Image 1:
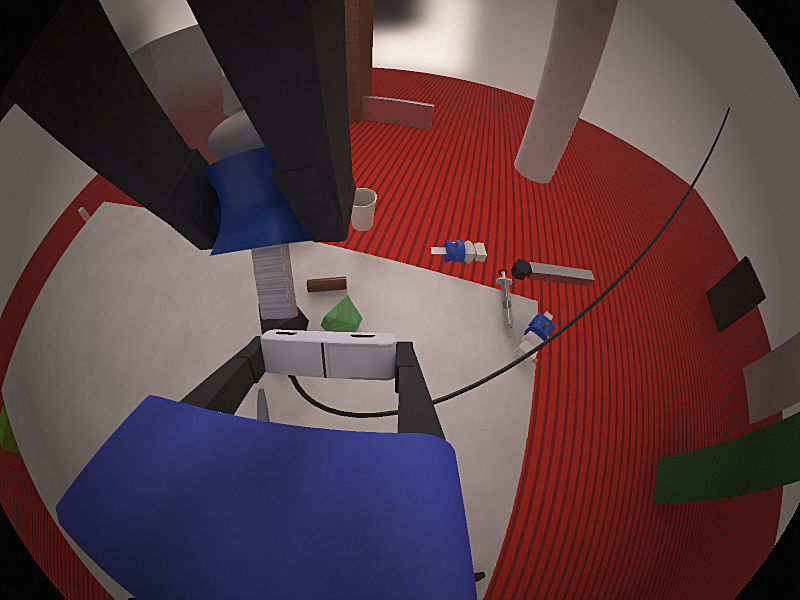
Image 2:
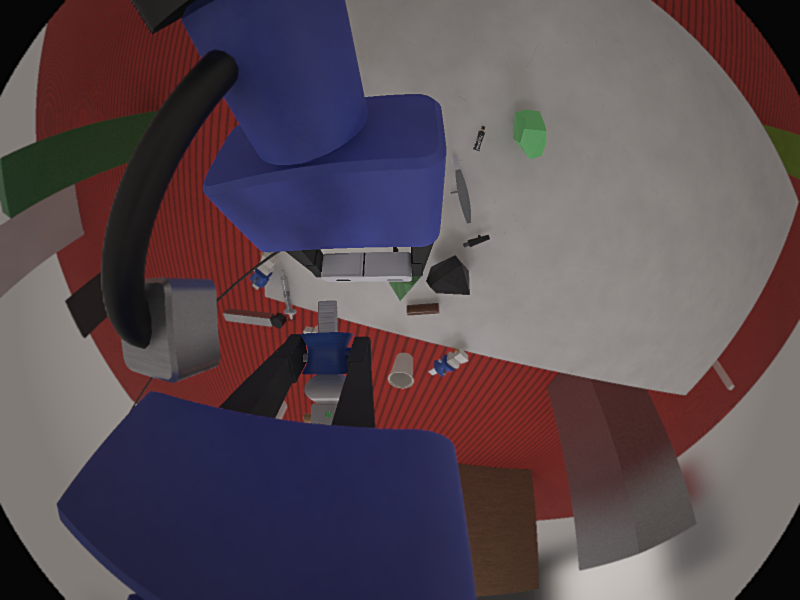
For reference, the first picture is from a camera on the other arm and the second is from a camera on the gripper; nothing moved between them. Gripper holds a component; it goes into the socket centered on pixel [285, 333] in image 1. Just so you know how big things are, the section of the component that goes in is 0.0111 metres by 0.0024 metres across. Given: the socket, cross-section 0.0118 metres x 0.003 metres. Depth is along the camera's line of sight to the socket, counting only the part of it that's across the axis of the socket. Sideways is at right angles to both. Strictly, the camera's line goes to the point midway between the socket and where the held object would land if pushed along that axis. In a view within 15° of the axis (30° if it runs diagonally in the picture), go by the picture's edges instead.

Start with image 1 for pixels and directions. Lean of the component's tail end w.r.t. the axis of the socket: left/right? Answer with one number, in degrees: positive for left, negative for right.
5

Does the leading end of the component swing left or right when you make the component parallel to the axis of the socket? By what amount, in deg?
left, 5 degrees

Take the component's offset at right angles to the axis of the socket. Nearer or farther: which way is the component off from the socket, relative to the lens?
Nearer

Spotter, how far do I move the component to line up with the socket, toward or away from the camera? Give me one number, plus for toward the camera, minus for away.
-74.6 mm
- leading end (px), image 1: (278, 317)
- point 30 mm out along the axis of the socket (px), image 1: (281, 277)
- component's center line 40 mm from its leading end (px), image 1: (262, 162)
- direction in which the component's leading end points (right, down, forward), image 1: [0.07, 0.97, 0.23]
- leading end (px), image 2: (326, 301)
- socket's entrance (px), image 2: (395, 279)
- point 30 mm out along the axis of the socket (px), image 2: (394, 318)
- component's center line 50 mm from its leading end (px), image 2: (330, 393)
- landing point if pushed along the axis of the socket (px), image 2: (330, 251)
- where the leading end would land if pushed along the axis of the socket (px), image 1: (291, 410)
